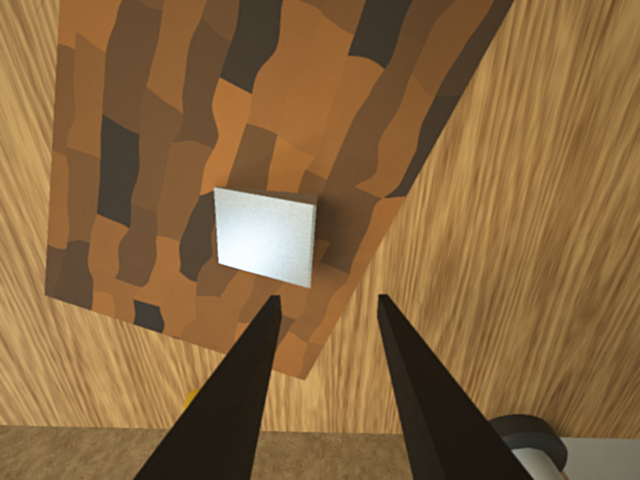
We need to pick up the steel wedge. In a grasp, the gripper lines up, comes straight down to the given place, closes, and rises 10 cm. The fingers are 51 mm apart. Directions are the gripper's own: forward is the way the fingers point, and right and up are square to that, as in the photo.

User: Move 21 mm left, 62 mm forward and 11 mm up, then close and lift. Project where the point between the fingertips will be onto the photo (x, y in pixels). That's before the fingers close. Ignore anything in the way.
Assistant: (299, 240)

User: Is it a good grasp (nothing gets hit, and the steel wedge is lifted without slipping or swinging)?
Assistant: No.

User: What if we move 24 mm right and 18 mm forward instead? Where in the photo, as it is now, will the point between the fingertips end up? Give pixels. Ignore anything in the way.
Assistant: (369, 286)

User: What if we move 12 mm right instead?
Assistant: (352, 305)

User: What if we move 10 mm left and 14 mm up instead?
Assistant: (310, 281)

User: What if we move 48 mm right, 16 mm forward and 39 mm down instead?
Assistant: (405, 341)

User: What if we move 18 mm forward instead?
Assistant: (328, 286)

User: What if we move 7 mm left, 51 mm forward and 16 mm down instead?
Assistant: (318, 281)

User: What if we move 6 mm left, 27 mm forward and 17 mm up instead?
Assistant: (318, 254)
